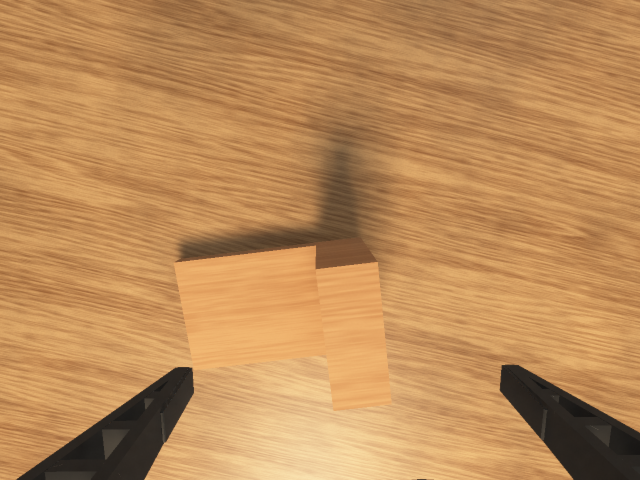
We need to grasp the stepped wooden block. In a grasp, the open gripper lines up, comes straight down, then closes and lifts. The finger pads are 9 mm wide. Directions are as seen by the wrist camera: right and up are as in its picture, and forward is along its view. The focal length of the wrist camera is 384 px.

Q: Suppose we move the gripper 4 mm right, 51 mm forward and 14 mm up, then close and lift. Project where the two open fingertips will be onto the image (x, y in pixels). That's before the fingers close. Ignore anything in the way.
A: (239, 309) and (457, 308)

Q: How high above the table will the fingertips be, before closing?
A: 34 mm

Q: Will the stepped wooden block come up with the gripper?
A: Yes

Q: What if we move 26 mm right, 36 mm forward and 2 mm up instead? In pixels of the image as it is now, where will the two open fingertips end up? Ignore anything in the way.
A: (284, 342) and (522, 341)

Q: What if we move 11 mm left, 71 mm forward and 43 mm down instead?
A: (218, 414) and (413, 412)

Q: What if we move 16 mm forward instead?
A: (208, 363) and (479, 361)

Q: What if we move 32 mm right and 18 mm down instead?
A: (293, 434) and (599, 432)
